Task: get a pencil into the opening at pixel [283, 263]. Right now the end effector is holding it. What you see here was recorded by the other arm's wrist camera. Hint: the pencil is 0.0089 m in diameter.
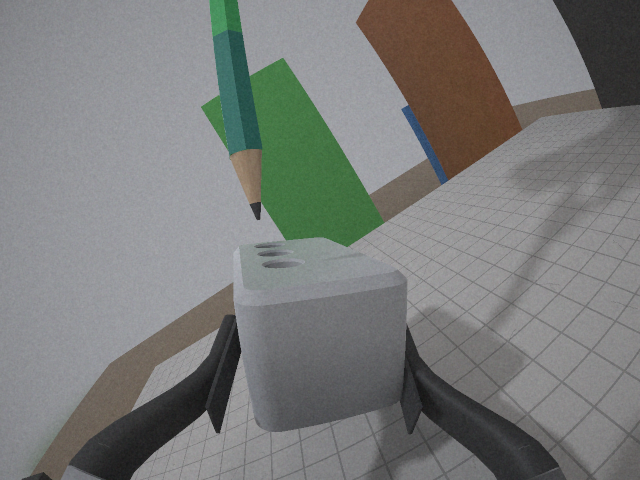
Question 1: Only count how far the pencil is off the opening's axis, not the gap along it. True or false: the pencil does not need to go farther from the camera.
False

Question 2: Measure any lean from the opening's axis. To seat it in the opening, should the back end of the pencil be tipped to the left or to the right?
right

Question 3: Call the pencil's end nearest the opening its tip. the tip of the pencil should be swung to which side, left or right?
left

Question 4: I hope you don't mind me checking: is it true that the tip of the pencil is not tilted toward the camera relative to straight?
No

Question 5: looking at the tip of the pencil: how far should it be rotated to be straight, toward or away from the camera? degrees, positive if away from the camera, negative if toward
+7°

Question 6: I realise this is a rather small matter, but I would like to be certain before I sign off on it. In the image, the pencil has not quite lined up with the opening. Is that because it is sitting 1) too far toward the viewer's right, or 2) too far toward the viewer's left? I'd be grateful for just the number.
2

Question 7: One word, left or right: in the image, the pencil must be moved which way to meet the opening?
right

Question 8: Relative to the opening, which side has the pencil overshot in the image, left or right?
Left
